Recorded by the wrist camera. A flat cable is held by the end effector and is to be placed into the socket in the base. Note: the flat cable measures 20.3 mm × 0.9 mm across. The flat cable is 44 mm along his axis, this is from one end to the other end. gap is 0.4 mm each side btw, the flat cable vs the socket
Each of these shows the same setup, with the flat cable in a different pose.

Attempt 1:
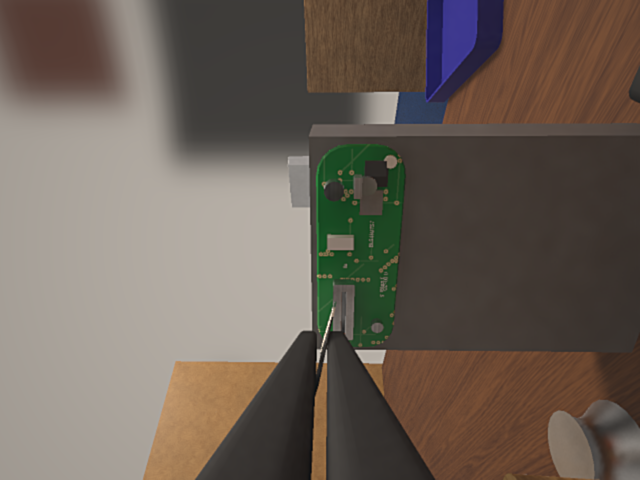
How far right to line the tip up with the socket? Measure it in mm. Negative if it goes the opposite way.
5.8

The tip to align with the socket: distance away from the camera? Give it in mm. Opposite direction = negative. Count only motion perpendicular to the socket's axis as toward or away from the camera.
0.6

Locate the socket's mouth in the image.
[343, 313]

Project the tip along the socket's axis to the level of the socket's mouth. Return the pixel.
[330, 312]

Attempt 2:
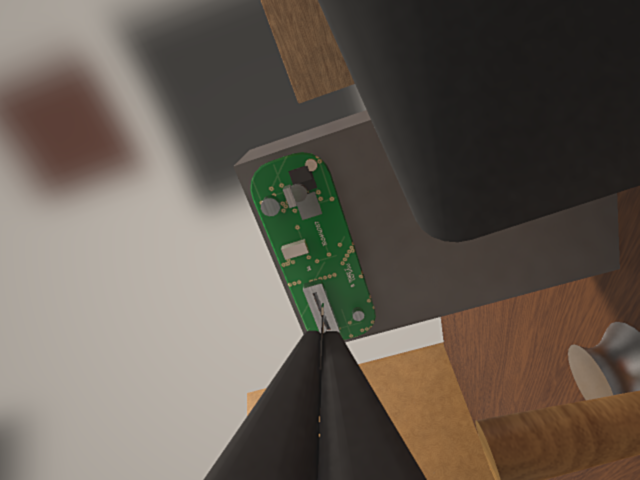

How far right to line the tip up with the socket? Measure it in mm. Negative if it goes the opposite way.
-0.4

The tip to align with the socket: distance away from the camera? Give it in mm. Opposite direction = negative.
3.3

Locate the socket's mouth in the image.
[321, 311]

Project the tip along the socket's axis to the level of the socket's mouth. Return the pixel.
[322, 305]

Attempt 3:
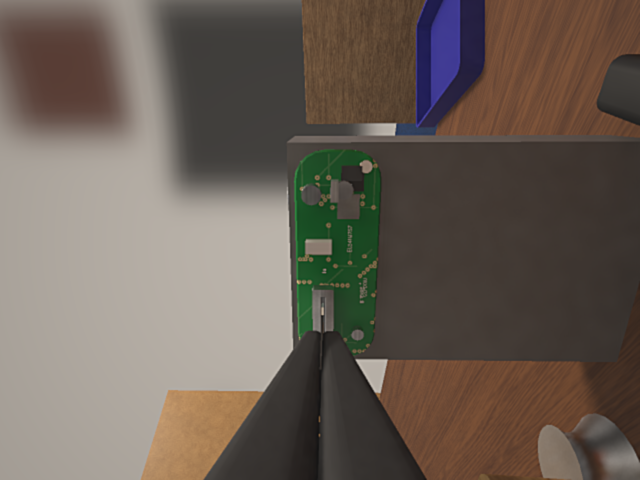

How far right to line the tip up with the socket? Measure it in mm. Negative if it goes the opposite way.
0.0

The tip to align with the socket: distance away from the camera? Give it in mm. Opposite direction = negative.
0.0

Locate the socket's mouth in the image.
[323, 319]

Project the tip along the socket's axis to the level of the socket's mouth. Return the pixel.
[323, 319]

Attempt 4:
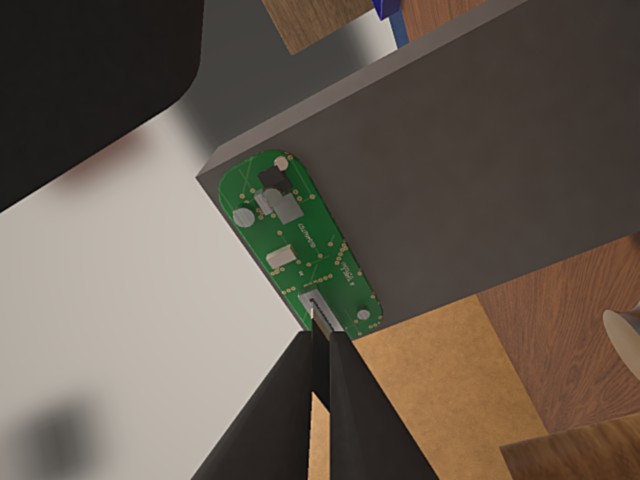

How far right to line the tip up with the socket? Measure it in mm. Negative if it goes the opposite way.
-0.1

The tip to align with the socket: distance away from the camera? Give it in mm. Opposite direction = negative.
-0.3

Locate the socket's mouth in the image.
[322, 316]

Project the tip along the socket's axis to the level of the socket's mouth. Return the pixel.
[323, 316]

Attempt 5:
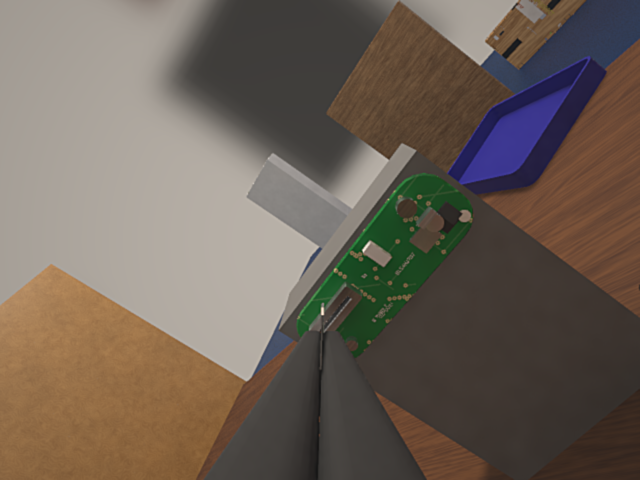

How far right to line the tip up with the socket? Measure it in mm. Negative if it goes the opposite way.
4.8

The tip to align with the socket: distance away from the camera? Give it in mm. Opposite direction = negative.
-2.6

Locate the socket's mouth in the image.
[334, 315]

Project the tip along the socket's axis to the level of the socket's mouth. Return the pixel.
[323, 319]

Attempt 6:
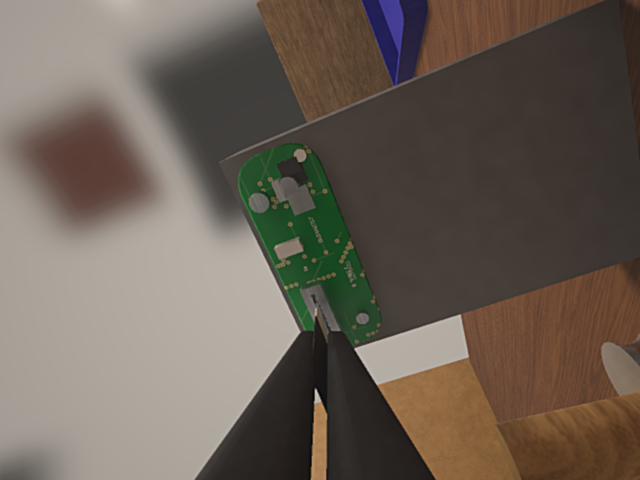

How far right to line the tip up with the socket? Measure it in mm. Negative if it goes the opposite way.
-1.0

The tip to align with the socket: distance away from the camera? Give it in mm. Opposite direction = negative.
-2.3

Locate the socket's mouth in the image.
[322, 315]

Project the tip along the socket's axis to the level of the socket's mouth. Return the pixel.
[324, 320]
